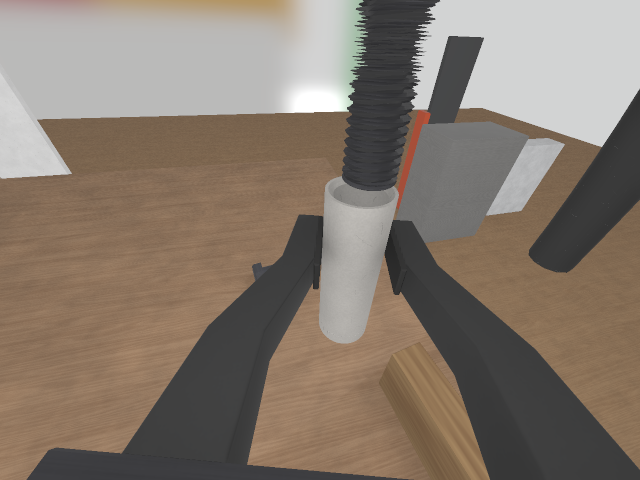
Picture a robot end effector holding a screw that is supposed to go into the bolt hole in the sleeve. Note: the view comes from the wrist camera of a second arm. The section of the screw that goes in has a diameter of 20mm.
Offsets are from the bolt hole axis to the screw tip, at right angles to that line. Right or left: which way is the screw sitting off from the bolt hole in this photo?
right

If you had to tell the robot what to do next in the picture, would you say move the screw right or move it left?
I'd say move it left.

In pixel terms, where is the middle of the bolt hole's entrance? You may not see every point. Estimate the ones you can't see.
(361, 189)

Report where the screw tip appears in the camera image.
(368, 179)

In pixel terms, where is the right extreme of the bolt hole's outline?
(389, 193)

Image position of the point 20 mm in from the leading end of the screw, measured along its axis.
(378, 118)

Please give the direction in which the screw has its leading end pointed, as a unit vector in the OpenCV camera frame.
[-0.03, 0.79, 0.62]

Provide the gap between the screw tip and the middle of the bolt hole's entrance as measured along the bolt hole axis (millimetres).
4.0

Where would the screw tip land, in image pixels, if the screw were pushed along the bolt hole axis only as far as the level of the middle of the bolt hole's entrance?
(366, 189)

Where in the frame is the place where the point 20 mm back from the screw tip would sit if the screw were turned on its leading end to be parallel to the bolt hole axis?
(378, 118)

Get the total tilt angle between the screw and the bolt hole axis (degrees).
0
